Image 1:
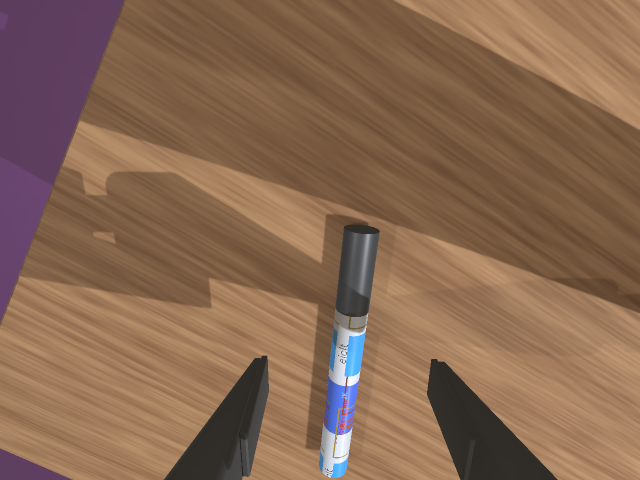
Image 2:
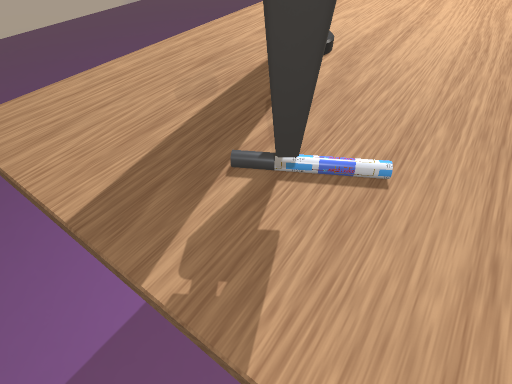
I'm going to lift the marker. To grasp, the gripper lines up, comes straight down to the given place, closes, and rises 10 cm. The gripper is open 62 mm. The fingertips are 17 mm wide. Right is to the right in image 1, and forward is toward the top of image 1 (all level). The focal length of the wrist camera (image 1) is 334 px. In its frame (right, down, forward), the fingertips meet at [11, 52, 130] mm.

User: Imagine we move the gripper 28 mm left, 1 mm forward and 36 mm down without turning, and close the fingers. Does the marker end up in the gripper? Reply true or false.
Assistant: false

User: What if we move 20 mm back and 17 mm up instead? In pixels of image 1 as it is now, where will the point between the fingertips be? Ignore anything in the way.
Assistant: [349, 453]

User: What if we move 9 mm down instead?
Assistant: [346, 360]
